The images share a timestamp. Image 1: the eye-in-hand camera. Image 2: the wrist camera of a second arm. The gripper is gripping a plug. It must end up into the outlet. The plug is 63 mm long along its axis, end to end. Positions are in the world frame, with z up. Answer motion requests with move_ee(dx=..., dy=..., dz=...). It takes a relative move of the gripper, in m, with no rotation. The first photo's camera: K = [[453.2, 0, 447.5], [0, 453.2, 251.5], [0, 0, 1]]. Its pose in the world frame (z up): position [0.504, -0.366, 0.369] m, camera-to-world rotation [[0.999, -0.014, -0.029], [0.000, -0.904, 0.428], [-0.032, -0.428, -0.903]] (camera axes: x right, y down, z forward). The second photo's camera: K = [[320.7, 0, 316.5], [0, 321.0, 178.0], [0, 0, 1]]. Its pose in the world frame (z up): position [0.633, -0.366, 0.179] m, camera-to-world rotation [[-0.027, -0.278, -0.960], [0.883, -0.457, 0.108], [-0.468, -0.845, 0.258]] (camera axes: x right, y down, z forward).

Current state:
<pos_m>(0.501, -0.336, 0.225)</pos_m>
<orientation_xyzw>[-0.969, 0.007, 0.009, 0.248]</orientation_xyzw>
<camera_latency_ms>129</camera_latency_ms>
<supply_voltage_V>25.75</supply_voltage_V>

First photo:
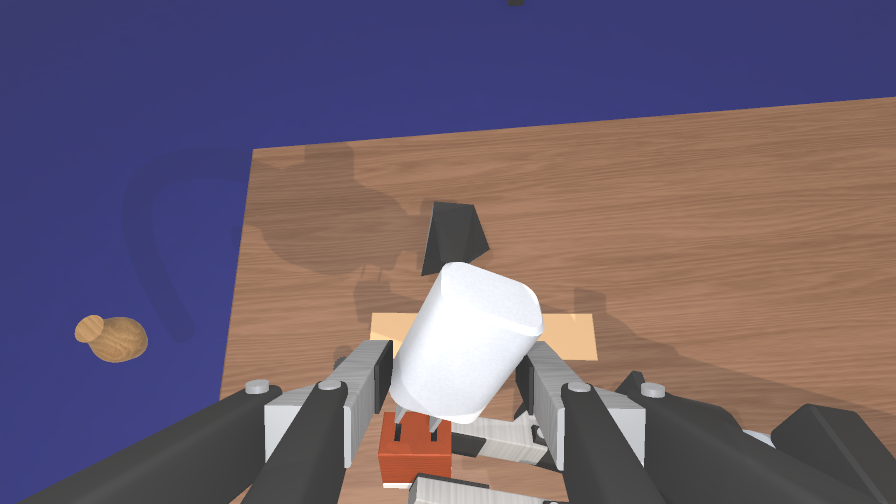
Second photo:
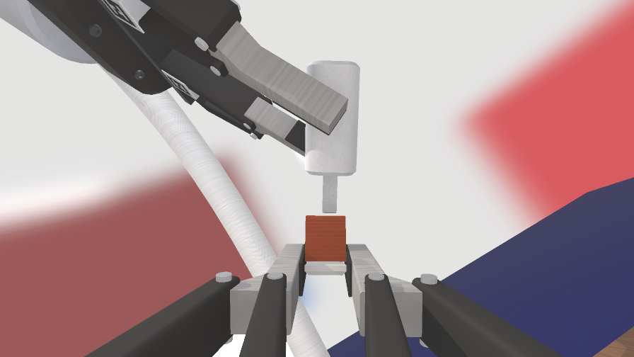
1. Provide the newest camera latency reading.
129 ms

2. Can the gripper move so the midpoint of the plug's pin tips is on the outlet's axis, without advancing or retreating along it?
move_ee(dx=0.001, dy=-0.001, dz=0.001)

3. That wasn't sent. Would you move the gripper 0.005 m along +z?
move_ee(dx=0.000, dy=0.000, dz=0.005)
